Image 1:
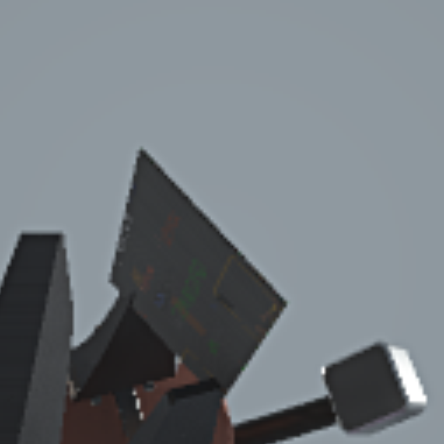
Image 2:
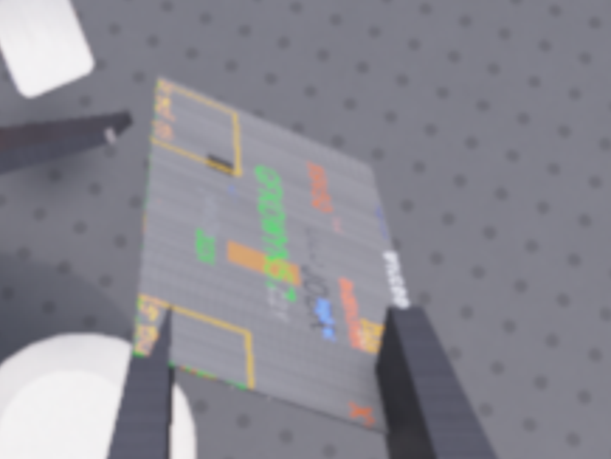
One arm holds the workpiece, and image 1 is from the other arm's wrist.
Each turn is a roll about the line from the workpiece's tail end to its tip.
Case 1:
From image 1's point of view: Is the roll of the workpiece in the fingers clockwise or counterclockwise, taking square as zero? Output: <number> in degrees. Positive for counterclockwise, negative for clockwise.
+25
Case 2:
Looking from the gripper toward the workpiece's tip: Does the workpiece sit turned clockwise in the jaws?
Yes
